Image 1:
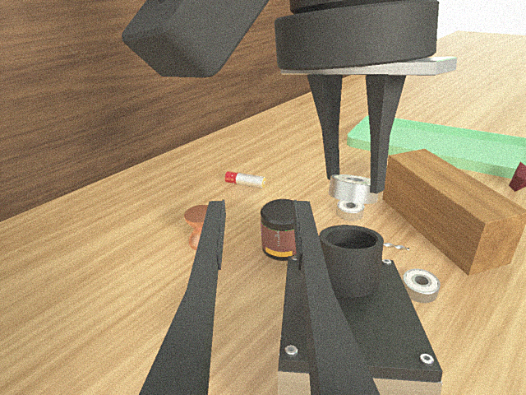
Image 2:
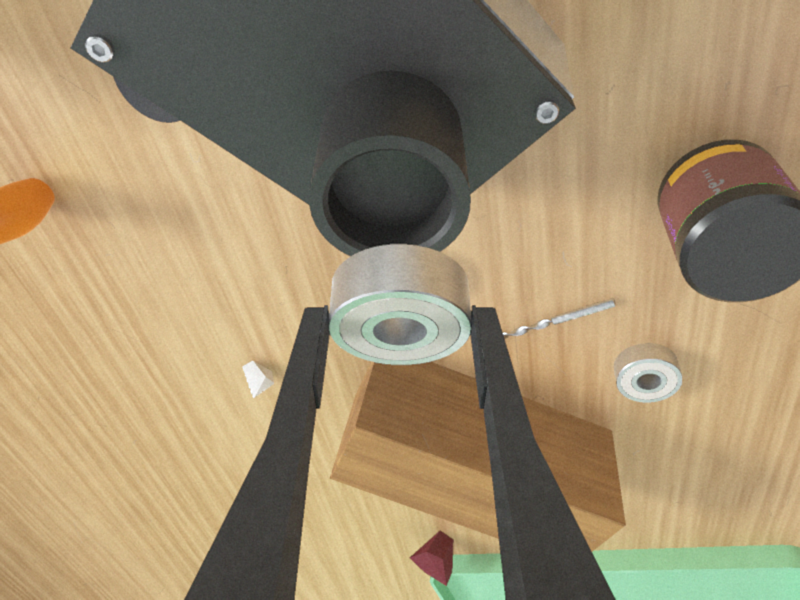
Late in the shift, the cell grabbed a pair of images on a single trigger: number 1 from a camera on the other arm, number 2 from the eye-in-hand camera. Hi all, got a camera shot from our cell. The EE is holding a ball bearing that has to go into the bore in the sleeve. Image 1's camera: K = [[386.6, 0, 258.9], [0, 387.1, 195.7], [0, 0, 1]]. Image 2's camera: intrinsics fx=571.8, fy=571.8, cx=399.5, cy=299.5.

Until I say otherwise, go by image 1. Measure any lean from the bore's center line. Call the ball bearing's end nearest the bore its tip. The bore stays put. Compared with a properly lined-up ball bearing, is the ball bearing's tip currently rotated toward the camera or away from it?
The tip is rotated 6° toward the camera.
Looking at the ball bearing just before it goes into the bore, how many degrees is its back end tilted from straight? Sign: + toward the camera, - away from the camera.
-6°
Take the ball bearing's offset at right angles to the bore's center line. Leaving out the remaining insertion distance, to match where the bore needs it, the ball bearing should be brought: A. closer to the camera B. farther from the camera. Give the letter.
A
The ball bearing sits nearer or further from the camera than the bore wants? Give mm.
Further, 3.2 mm.
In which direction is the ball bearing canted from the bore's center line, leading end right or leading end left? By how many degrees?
6 deg left
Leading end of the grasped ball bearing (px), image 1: x=352, y=197
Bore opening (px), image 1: x=350, y=237
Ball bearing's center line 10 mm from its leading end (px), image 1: x=355, y=180
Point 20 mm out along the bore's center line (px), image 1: x=352, y=206
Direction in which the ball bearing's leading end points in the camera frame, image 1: [-0.11, 0.96, 0.24]
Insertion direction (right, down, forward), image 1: [0.02, 0.95, 0.32]
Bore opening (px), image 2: x=389, y=207
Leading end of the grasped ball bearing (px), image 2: x=400, y=287
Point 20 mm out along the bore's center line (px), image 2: x=388, y=265
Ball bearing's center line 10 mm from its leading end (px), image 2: x=399, y=328
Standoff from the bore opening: 24.5 mm
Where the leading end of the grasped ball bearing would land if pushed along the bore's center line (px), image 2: x=400, y=214
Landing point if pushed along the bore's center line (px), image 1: x=349, y=234
